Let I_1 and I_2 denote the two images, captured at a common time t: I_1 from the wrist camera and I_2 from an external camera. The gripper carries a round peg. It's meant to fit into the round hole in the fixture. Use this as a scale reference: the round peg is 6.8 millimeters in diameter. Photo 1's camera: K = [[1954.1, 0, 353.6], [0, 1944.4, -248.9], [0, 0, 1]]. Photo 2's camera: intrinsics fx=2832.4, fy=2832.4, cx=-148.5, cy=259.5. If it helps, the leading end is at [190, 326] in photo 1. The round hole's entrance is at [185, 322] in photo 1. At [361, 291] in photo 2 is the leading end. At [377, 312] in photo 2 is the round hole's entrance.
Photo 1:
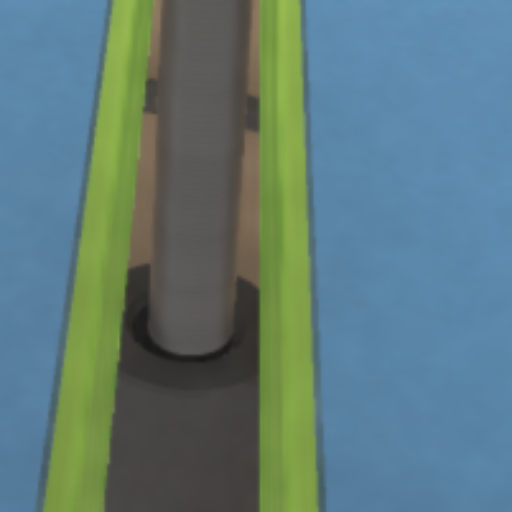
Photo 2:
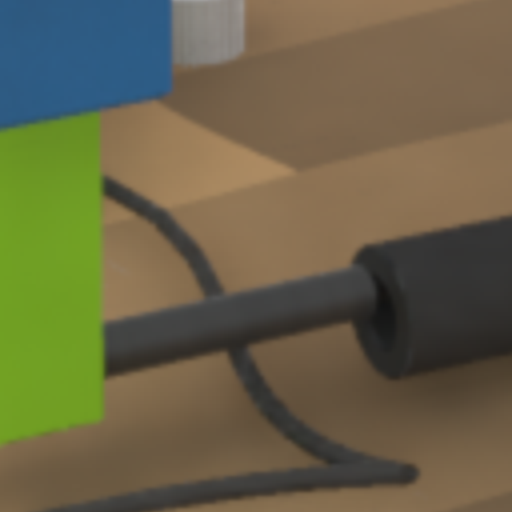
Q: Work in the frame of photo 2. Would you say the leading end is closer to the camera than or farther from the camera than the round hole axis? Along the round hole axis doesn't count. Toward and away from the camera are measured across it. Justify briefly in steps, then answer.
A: Photo 2: leading end at [361, 291], round hole at [377, 312]
Photo 1: leading end at [190, 326], round hole at [185, 322]
Let g be the gap along the axis, d the offset away from photo 2's camera, and s the offset downward in photo 2
s ≈ -3.0 mm
In photo 2 it looks 1.4 mm out along the axis: 0.91 g + 0.42 d = 1.4
In photo 1 it looks 0.5 mm across the axis (right is positive): 0.85 d - 0.52 s = 0.5
Solving: g = 2.1 mm, d = -1.2 mm
=> Closer
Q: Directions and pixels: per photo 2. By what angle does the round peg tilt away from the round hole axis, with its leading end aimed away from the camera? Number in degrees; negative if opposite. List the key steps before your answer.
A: If it were straight, the round peg would be seen about 65° from end-on
It's seen about 60° from end-on
Its back end leans 65 - 60 = 5° closer to the camera, so its leading end points farther from the camera
=> 5
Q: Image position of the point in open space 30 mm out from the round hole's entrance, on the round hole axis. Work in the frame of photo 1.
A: [233, 4]
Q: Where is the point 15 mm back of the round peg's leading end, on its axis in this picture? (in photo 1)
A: [198, 171]
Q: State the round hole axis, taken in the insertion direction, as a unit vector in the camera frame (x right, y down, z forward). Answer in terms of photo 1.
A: [-0.15, 0.92, 0.36]
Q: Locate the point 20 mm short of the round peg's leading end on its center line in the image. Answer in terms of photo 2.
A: [220, 324]
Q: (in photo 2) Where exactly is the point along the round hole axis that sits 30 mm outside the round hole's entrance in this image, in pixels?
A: [157, 360]
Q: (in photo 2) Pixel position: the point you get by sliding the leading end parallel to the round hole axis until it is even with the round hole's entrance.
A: [377, 288]
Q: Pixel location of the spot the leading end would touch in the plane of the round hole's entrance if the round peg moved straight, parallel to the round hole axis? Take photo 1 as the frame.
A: [187, 348]
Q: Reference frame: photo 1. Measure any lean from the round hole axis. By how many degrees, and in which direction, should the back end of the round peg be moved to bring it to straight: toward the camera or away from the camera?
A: 2°, away from the camera
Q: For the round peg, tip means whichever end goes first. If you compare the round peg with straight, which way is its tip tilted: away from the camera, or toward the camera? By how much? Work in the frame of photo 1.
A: Away from the camera, 2 degrees
